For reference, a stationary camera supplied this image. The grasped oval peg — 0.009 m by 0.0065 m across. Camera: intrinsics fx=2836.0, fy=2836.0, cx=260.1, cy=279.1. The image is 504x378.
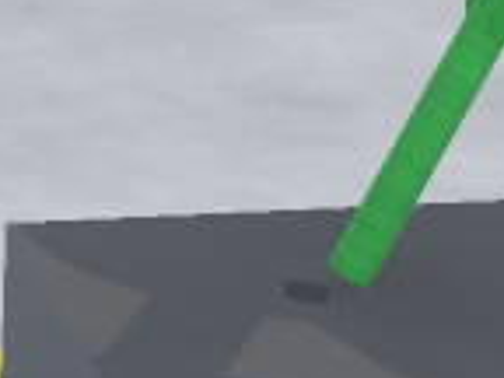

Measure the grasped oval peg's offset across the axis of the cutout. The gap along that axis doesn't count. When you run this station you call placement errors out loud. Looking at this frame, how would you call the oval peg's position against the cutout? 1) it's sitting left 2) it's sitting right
2
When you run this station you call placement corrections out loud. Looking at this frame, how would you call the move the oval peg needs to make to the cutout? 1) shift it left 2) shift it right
1
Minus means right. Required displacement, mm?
6 mm
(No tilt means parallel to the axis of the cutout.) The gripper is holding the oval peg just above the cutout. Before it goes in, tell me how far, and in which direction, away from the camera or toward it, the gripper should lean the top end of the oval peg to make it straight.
11.8 degrees, toward the camera
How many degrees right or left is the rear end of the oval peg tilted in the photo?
24.4° right.
